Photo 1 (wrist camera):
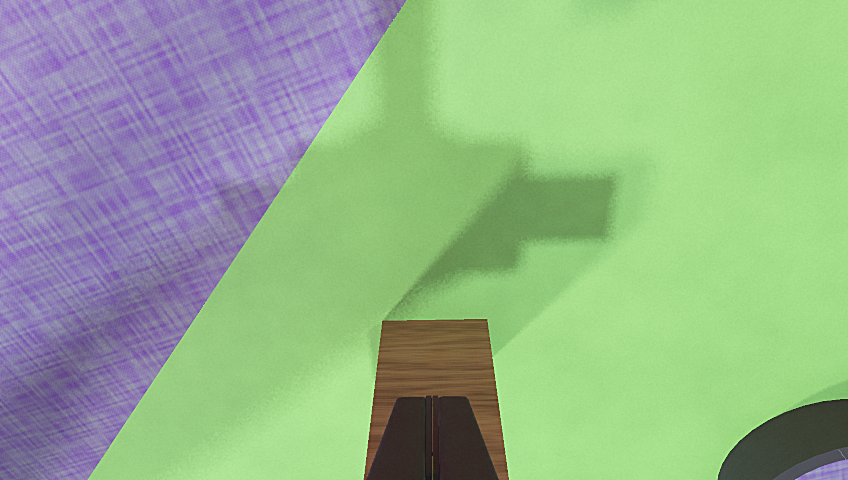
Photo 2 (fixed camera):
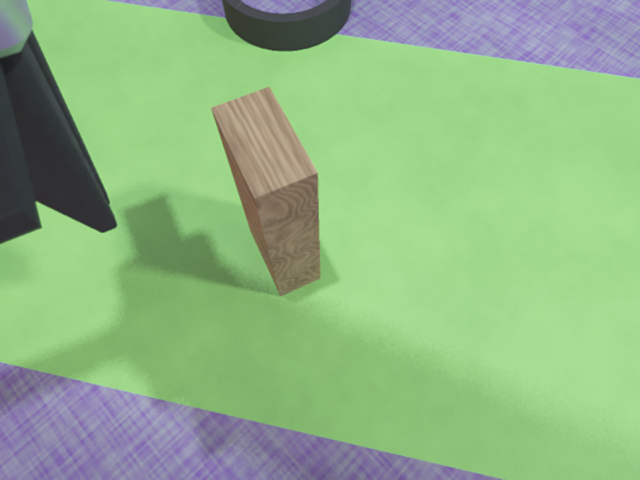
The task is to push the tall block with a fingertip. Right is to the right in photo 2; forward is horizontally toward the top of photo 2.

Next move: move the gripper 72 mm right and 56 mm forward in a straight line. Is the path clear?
No
